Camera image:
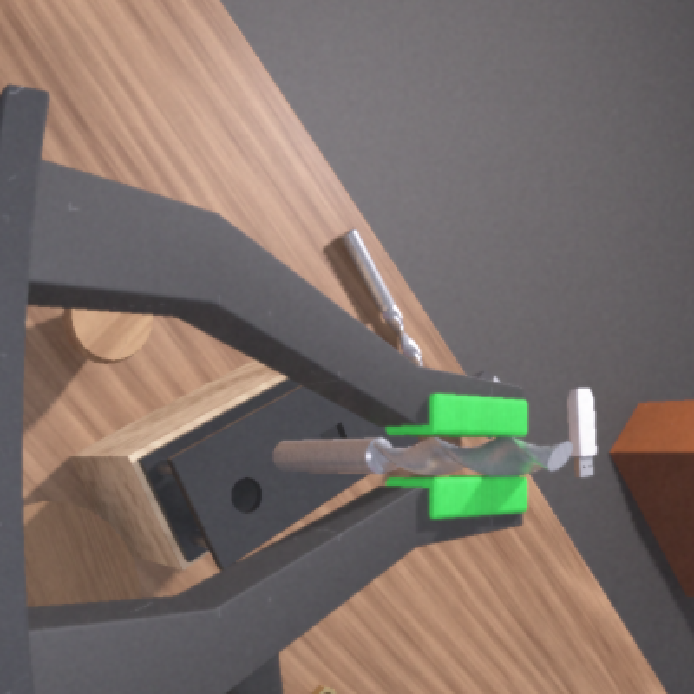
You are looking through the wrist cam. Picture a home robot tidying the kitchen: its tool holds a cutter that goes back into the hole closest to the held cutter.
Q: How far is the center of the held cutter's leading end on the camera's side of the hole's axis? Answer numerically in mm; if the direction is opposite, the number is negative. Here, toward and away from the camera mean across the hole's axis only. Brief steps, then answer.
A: Leading end at (284, 456), hole at (246, 495)
Gap along the axis ≈ 26.0 mm
Pushed straight in, it lands at (235, 456)
Its miss has a component of 12.6 px nearer to the camera
Scale that way ≈ 3.1 px/mm
Offset = 12.6 / 3.1 = 4.1 mm
Answer: 4.1
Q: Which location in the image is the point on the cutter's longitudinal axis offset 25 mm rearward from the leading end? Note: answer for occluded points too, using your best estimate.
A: (342, 456)
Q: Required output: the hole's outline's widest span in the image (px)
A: 36 px
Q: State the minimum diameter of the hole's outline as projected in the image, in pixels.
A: 31 px
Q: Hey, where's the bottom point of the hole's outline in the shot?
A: (246, 513)
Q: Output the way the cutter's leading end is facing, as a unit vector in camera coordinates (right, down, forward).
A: [-0.70, 0.00, 0.71]
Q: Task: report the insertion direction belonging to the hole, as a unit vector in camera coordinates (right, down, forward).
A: [-0.70, 0.00, 0.71]
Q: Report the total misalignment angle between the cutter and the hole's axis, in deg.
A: 0°
